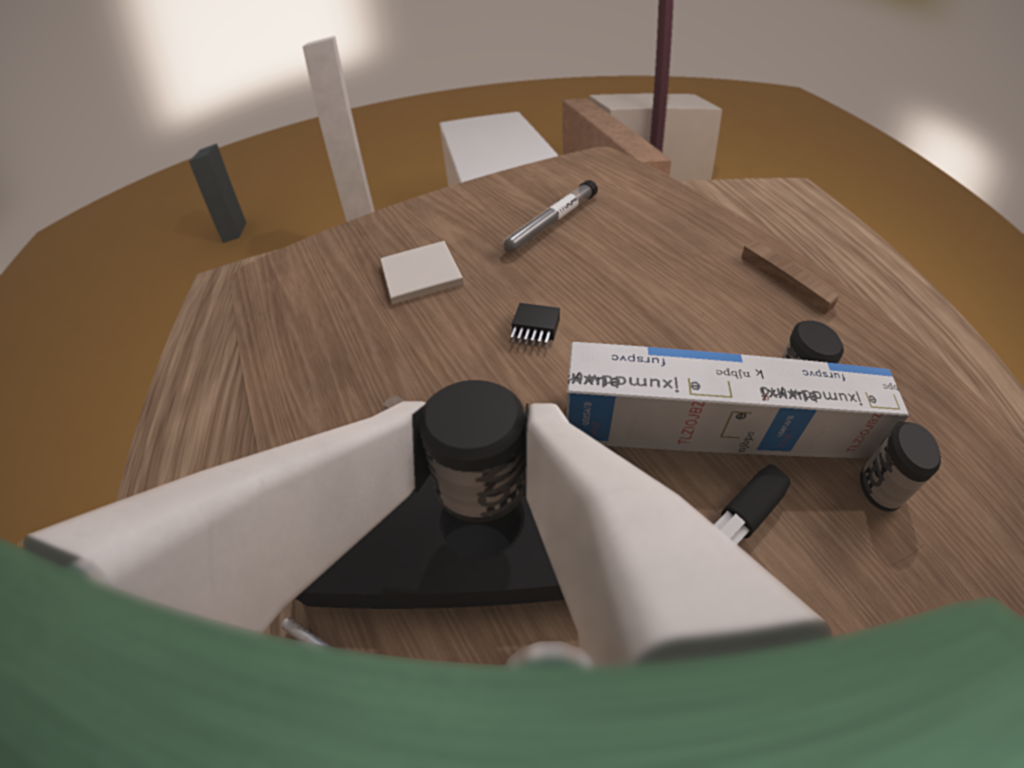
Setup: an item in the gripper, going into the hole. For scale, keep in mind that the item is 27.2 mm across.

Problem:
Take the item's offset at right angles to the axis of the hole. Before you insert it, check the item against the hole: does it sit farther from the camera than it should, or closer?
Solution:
Closer
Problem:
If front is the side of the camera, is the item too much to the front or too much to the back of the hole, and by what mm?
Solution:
Too much to the front, 1 mm.
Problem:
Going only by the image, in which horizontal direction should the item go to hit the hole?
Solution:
Leftward
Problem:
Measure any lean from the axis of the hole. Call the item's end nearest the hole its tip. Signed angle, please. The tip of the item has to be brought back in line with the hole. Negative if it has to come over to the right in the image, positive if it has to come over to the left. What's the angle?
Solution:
-2.9°
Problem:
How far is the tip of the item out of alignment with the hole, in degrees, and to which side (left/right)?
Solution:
2.9 degrees, left
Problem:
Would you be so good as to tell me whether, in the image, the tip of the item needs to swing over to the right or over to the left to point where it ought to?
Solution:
It needs to swing 2.9° over to the right.
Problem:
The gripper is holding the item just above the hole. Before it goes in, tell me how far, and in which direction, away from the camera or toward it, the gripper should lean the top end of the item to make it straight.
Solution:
3.4 degrees, toward the camera
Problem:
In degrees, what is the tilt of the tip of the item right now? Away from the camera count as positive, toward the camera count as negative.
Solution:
-3.4°
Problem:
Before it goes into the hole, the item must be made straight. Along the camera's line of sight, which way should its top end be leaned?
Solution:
Toward the camera
